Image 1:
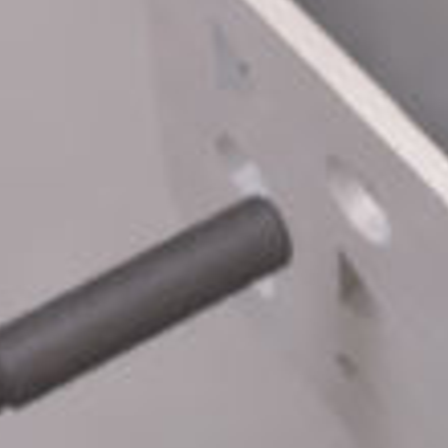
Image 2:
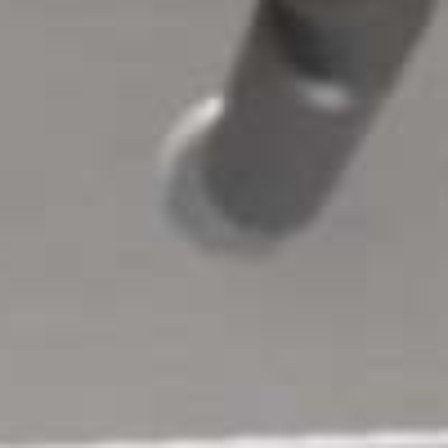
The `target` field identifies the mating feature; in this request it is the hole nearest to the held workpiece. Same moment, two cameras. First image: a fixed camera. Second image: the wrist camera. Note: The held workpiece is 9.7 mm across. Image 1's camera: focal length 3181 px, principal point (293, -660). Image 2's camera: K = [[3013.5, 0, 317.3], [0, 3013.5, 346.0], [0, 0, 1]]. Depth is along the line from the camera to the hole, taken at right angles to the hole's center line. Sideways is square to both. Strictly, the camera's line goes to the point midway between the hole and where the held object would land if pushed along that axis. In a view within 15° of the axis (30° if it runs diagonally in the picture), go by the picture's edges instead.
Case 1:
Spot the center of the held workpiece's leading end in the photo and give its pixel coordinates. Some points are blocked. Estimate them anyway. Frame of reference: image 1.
(278, 226)
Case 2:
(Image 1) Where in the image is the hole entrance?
(356, 199)
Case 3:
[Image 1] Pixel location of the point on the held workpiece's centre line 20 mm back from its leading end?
(136, 301)
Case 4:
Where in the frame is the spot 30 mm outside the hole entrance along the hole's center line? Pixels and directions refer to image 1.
(166, 338)
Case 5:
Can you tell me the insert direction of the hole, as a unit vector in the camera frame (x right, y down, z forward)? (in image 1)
[0.78, -0.44, 0.45]
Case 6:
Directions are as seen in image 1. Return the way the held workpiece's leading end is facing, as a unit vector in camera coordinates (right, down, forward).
[0.86, -0.36, 0.35]
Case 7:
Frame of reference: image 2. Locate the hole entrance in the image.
(240, 178)
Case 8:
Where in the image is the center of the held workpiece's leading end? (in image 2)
(267, 171)
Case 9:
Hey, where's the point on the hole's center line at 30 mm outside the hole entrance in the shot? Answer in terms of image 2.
(213, 83)
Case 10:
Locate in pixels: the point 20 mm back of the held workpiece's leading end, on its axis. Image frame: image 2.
(298, 103)
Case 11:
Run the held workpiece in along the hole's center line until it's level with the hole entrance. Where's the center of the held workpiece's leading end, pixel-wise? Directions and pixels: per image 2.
(274, 200)
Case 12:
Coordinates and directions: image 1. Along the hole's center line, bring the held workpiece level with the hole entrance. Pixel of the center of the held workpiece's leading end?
(343, 178)
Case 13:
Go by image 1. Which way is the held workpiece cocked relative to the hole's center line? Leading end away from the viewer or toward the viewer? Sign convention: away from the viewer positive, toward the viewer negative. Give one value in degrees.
-4
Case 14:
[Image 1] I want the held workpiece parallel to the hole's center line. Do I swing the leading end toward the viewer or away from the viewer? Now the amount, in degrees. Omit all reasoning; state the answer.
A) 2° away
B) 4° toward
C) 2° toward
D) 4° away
D
